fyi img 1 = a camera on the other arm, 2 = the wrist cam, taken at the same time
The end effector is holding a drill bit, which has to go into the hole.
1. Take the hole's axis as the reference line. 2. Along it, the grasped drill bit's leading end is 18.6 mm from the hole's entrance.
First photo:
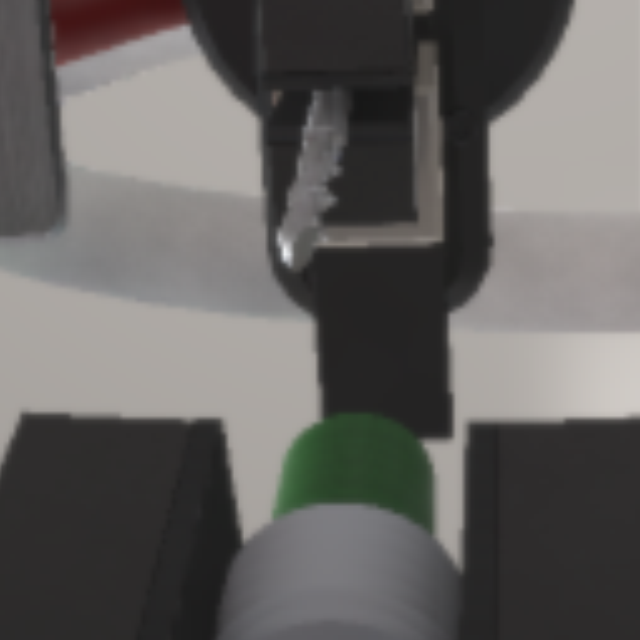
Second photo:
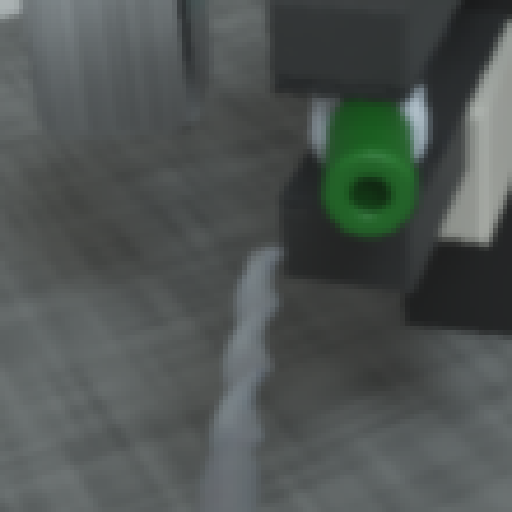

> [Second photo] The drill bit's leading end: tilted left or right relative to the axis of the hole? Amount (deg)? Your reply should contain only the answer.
Right, 0.7°
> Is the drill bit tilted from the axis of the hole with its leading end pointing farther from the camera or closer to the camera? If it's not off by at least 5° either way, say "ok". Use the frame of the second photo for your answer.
ok
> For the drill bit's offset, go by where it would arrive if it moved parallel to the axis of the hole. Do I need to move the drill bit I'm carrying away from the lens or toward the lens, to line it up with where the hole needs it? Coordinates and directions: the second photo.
I need to move it away from the lens.
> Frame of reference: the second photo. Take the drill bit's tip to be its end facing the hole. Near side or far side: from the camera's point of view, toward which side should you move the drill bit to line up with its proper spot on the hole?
Far side
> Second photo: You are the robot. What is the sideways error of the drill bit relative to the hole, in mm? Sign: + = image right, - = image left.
-8.7 mm
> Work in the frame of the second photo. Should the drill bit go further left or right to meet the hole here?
right
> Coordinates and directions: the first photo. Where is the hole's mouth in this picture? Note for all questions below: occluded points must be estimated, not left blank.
[358, 478]
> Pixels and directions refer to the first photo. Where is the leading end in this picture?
[302, 248]
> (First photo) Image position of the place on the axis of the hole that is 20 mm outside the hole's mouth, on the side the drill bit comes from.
[370, 354]
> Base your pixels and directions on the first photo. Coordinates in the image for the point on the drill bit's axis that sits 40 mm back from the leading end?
[329, 113]
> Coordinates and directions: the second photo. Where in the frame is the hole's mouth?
[369, 197]
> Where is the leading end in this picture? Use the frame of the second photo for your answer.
[264, 257]
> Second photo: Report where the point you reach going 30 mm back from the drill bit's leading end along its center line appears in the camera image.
[230, 483]
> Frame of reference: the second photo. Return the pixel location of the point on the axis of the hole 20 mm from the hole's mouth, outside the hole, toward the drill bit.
[371, 308]
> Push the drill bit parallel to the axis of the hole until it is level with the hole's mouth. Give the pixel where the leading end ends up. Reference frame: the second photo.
[276, 158]
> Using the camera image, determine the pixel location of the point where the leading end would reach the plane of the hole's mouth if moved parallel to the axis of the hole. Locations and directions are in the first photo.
[276, 347]
